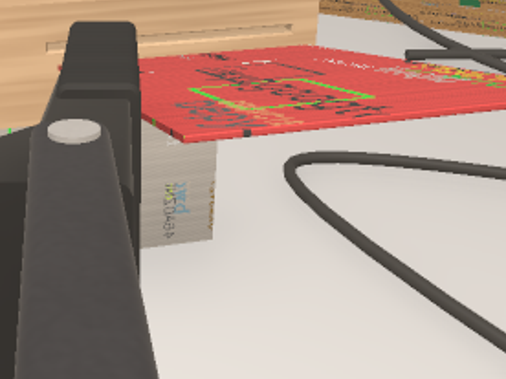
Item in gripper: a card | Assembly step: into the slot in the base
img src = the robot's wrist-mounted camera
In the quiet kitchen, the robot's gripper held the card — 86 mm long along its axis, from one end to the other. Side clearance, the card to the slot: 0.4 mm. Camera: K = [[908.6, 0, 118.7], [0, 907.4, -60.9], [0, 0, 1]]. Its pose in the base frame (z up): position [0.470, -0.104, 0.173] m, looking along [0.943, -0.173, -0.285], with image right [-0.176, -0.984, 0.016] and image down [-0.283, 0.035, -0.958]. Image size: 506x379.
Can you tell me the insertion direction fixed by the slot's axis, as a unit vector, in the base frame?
[1.00, 0.05, 0.00]
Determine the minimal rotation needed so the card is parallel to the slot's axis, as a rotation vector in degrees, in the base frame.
[1, -19, 0]
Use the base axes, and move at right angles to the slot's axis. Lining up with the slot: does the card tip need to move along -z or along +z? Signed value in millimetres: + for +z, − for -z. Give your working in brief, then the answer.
Move right ≈ -0.1 mm, along [0.05, -1.00, 0.02]
Move down in the image ≈ -0.4 mm, along [0.00, -0.02, -1.00]
z: -0.1 × 0.02 + -0.4 × -1.0 = 0.4 mm
Final answer: 0.4
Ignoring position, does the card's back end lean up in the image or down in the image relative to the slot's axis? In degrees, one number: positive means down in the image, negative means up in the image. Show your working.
Tip at (186,56)
50 mm back along its center line: (283,82)
If it were straight, that would be at (281,185)
The difference has a component of 94.3 px up in the image
At about 5.81 px/mm, that's 94.3 / 5.81 = 16.2 mm
Its back end leans asin(16.2 / 50) = 19° that way, so its tip points down in the image
Final answer: -19
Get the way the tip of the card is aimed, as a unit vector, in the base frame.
[0.94, 0.05, -0.32]
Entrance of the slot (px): (173,38)
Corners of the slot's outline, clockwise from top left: (51,44), (289,26), (288,33), (51,51)
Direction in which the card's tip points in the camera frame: [-0.23, 0.05, 0.97]
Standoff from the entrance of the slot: 9.0 mm
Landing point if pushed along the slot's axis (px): (174,39)
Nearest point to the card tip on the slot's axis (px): (185,55)
